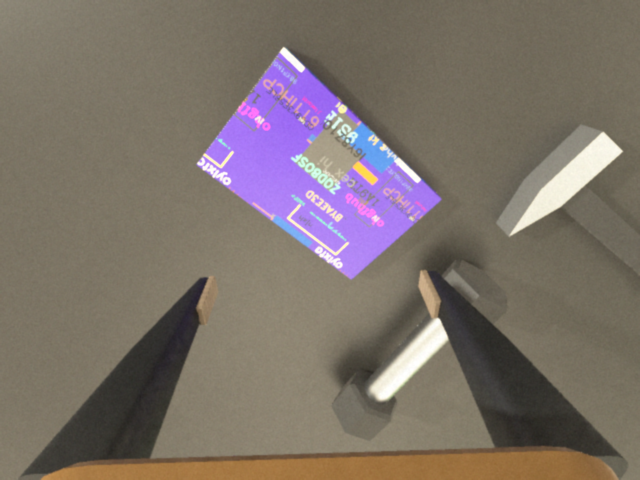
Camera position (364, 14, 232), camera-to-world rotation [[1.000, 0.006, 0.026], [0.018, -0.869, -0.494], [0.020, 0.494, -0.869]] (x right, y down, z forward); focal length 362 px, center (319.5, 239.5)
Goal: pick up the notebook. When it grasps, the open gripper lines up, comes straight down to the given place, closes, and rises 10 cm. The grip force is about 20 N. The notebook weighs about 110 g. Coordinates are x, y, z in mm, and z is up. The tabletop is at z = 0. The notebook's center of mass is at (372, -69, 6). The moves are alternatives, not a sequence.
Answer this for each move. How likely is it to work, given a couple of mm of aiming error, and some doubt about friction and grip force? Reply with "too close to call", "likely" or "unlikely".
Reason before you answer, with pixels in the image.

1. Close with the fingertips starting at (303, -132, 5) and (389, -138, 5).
Open fingertips: (228, 259) and (344, 266)
Their height above the table: 5 mm
Way in: a finger hits the notebook at (346, 275).
Answer: unlikely

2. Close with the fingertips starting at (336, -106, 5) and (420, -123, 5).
Open fingertips: (270, 229) and (386, 250)
Their height above the table: 5 mm
Way in: clear.
The fingers overlap it by 6 mm from their tips.
They meet a corner or a slope.
That's too steep for friction to hold.
Answer: unlikely
